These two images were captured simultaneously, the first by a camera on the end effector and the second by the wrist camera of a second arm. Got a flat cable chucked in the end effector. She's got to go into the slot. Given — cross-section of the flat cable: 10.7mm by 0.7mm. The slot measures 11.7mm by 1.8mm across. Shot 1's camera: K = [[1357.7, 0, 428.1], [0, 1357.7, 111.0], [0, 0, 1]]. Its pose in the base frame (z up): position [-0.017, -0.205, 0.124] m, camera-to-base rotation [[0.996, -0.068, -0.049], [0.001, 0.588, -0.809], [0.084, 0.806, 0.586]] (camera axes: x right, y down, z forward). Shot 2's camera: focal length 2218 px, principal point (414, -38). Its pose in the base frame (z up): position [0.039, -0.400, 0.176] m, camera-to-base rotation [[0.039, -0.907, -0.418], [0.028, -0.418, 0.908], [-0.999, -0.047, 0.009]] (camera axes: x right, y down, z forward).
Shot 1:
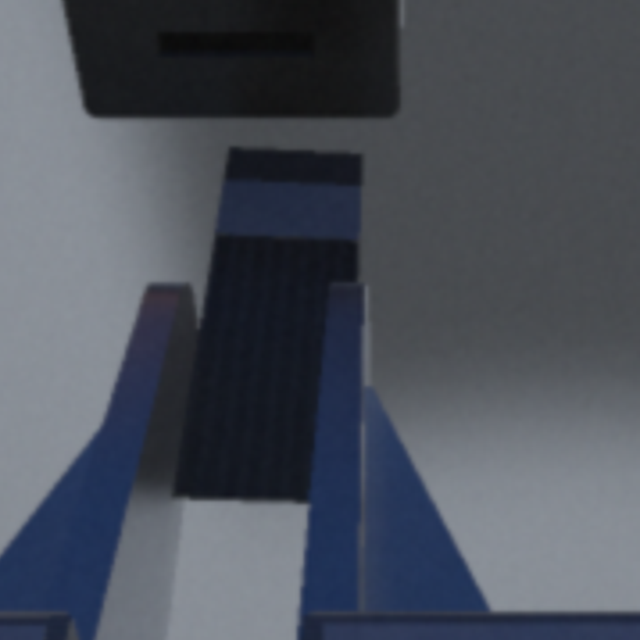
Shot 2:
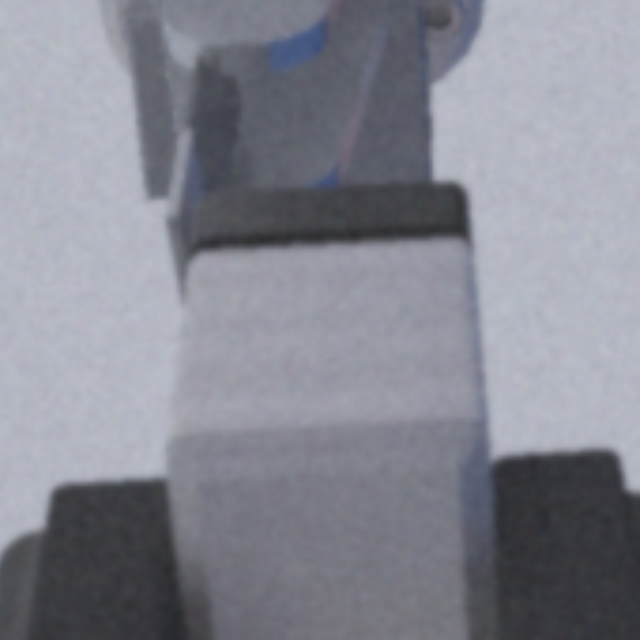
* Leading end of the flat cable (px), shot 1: (296, 153)
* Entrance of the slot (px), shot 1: (234, 44)
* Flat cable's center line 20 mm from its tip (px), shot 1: (277, 340)
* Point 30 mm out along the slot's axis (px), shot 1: (180, 340)
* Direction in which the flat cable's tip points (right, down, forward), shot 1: [-0.01, -0.61, 0.79]
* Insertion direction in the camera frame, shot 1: [0.00, -0.63, 0.78]
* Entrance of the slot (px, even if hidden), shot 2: (345, 369)
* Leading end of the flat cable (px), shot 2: (185, 293)
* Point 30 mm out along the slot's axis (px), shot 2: (348, 121)
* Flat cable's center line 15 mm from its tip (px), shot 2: (206, 163)
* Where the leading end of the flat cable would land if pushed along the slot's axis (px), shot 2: (183, 315)
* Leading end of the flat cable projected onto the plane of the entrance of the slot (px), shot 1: (298, 135)
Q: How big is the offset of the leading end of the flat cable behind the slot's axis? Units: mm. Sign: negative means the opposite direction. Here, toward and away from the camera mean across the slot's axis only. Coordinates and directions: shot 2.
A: -3
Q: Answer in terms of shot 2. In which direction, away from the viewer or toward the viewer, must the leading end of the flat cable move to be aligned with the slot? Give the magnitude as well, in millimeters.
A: Away, 3 mm
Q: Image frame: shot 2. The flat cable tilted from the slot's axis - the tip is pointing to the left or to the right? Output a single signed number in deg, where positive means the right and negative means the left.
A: -1
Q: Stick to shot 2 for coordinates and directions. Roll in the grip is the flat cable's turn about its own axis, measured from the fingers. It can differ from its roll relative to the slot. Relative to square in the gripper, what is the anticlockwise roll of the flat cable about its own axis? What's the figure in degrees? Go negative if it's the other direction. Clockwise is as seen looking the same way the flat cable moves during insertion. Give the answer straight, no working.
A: -4
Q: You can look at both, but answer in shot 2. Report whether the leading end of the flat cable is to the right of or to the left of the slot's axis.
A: Left
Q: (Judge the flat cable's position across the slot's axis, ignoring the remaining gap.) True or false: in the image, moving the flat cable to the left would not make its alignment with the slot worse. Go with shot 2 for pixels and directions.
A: False
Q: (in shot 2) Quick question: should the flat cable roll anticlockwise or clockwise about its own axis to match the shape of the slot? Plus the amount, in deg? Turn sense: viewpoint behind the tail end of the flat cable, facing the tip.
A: Anticlockwise, 4°
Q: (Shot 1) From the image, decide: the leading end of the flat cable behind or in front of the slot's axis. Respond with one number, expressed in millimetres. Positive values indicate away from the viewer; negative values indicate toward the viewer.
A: 8
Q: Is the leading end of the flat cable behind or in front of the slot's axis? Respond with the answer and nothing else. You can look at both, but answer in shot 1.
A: Behind
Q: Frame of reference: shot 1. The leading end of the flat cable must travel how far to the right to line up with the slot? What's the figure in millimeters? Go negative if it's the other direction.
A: -6
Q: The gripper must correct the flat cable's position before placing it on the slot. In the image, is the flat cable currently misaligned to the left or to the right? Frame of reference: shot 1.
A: To the right
